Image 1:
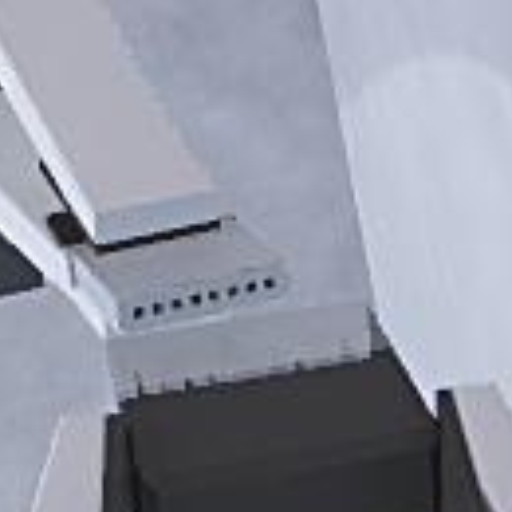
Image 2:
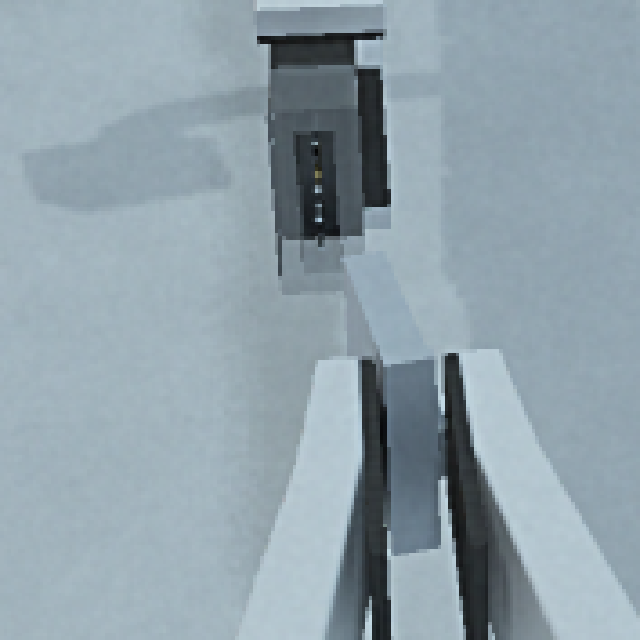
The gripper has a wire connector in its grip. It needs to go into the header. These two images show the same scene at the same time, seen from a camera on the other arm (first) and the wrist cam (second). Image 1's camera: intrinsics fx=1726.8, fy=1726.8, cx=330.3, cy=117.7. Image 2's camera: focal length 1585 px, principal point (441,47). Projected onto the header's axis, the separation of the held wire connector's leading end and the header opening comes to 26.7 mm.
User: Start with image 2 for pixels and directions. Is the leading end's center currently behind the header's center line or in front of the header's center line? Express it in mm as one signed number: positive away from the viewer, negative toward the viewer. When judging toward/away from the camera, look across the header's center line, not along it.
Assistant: 0.6
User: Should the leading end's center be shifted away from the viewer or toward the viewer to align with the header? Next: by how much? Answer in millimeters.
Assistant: toward, 0.6 mm
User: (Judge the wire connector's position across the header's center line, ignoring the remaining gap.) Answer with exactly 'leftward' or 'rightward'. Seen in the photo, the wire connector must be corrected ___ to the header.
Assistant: leftward
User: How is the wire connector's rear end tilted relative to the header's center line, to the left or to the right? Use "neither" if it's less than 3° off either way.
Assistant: right
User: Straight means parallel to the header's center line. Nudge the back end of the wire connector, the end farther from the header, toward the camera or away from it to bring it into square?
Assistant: Away from it
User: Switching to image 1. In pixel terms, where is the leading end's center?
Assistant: (205,297)
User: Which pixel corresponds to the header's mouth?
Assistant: (240,365)
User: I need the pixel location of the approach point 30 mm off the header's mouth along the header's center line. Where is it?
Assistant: (191,247)
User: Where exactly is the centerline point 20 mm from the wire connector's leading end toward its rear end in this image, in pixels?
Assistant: (161,257)
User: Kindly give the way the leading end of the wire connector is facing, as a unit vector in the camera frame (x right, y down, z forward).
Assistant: [0.37, 0.18, -0.91]
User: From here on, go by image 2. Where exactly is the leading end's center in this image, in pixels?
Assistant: (366,336)
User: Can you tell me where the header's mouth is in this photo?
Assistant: (318,204)
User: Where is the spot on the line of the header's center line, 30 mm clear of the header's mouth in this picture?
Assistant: (319,352)
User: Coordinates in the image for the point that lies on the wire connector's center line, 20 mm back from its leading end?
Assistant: (403,432)
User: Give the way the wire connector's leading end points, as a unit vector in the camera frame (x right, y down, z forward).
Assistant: [-0.24, -0.36, 0.90]
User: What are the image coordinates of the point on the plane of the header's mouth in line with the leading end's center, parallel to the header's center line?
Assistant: (360,206)
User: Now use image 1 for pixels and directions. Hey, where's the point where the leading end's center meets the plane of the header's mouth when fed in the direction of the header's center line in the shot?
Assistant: (249,408)
